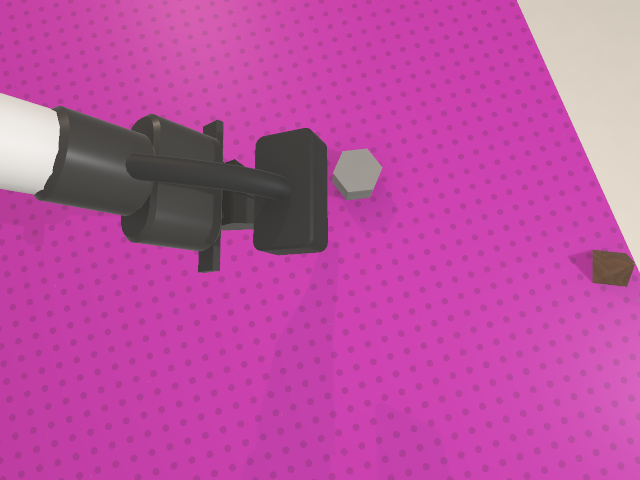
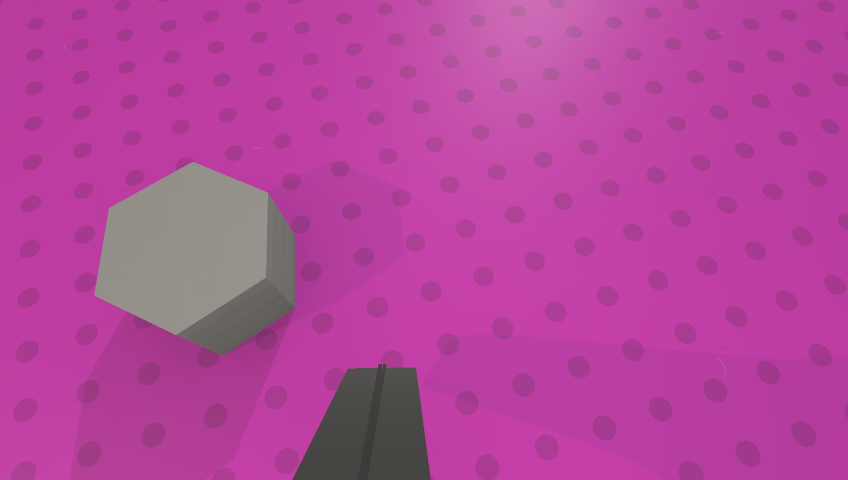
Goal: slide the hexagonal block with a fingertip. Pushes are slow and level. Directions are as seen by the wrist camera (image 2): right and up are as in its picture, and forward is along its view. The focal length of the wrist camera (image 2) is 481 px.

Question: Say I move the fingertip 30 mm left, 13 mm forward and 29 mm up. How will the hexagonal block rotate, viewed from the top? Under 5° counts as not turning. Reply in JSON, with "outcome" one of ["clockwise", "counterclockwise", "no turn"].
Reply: {"outcome": "counterclockwise"}

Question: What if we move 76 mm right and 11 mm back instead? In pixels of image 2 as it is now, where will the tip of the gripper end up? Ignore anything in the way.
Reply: [747, 402]

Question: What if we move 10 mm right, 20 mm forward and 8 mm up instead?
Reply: [425, 333]

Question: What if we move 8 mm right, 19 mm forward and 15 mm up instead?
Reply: [417, 307]
